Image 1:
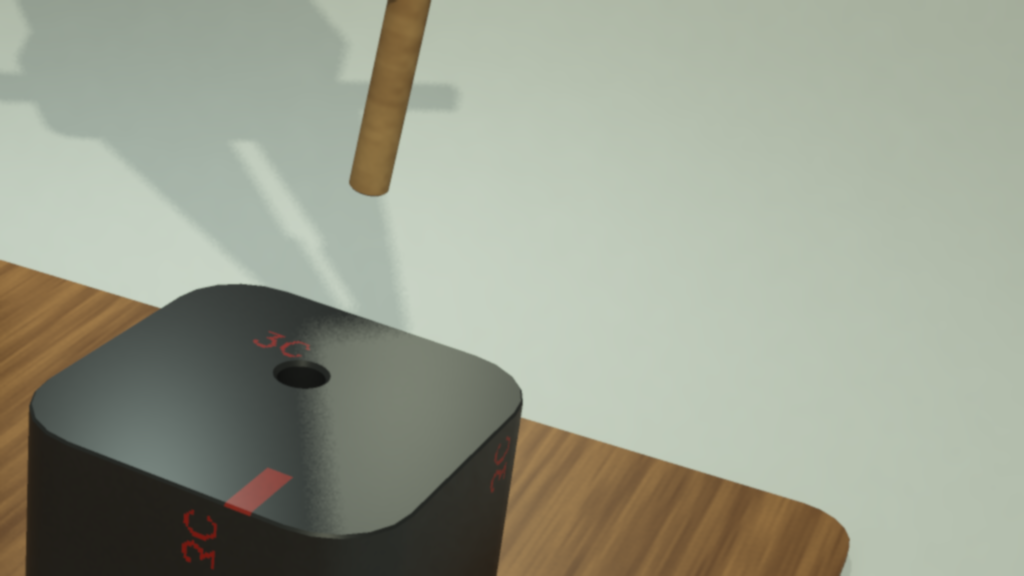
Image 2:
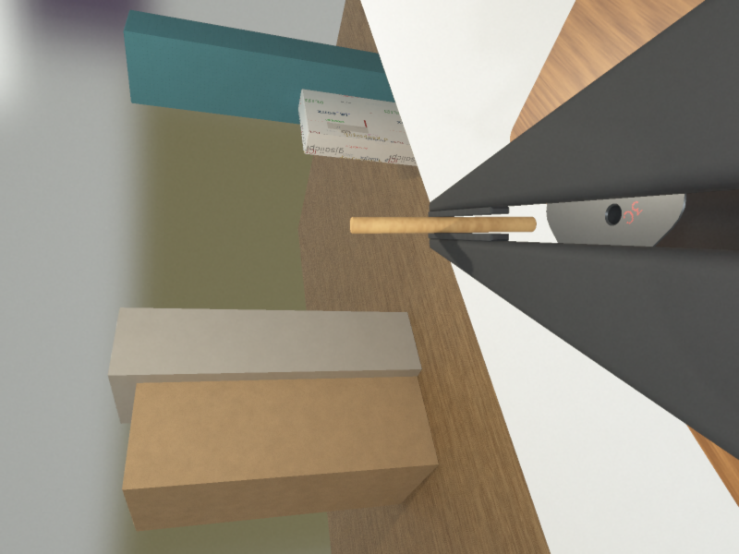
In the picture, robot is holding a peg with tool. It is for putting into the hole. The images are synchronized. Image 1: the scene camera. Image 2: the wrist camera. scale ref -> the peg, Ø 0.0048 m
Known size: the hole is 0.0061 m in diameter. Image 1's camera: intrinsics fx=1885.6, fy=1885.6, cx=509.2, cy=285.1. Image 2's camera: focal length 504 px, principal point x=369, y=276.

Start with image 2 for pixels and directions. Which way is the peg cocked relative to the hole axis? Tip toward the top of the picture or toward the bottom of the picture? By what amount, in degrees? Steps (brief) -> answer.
Tip at x=533, y=224
50 mm back along its center line: x=376, y=225
If it were straight, that would be at x=381, y=212
The difference has a component of 13.4 px toward the bottom of the picture
At about 3.5 px/mm, that's 13.4 / 3.5 = 3.8 mm
Its tail end leans asin(3.8 / 50) = 4° that way, so its tip points toward the top of the picture
Answer: 4° up
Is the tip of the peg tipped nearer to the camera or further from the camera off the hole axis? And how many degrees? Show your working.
If it were straight, the peg would be seen about 55° from end-on
It's seen about 60° from end-on
Its tail end leans 60 - 55 = 5° further from the camera, so its tip points nearer to the camera
Answer: 5° nearer
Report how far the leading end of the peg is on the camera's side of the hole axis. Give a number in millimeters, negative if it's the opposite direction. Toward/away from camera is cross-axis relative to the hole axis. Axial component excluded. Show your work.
Image 2: tip at x=533, y=224, hole at x=613, y=214
Image 1: tip at x=368, y=187, hole at x=301, y=374
Let g be the gap along the axis, d the offset away from image 2's camera, and s the offset downward in image 2
s ≈ 5.1 mm
In image 2 it looks 22.0 mm out along the axis: 0.74 g + 0.67 d - 0.01 s = 22.0
In image 1 it looks 22.5 mm out along the axis: 0.87 g - 0.47 d + 0.12 s = 22.5
Solving: g = 26.9 mm, d = 3.2 mm
Answer: -3.2
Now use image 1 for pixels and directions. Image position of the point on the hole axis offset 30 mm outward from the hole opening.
x=322, y=151
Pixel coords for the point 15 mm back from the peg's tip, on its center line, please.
x=393, y=72
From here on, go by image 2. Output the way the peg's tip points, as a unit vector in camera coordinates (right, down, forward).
[0.98, -0.03, 0.20]
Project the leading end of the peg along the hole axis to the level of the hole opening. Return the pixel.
x=603, y=229
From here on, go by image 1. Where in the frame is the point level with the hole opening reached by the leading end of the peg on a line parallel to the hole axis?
x=347, y=385
